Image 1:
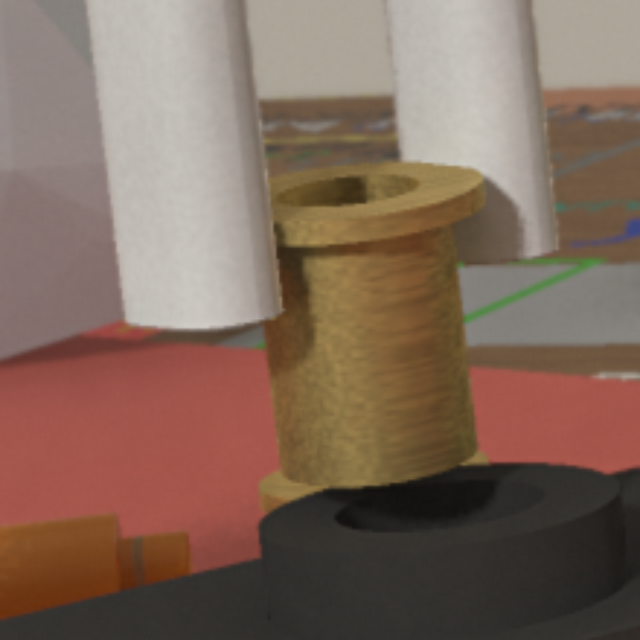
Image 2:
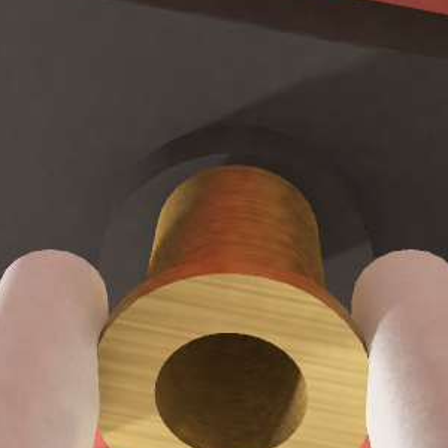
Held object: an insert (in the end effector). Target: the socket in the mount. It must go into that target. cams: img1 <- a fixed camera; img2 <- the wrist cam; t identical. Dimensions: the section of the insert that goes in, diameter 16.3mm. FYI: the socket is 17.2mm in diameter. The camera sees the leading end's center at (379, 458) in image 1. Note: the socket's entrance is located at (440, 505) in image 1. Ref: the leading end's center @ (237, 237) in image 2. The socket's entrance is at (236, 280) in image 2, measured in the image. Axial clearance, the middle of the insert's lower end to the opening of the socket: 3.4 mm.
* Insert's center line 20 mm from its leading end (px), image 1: (352, 224)
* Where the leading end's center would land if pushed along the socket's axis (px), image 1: (384, 497)
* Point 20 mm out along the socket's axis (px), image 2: (240, 407)

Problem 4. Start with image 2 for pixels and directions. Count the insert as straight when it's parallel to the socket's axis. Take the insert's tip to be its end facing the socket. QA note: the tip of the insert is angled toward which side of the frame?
Right

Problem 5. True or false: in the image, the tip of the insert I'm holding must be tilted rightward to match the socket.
False

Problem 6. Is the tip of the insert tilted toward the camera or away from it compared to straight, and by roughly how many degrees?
Toward the camera, 2°

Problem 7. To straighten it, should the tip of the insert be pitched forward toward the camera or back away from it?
The tip should be pitched back away from the camera.
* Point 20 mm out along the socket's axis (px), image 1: (413, 266)
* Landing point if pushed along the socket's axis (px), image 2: (236, 221)
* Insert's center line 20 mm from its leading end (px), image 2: (232, 371)
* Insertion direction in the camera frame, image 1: [0.08, 0.98, 0.18]

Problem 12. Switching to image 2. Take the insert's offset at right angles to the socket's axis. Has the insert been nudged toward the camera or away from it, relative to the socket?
Toward it

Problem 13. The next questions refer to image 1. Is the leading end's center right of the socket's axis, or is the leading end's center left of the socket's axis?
Left

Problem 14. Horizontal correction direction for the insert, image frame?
right
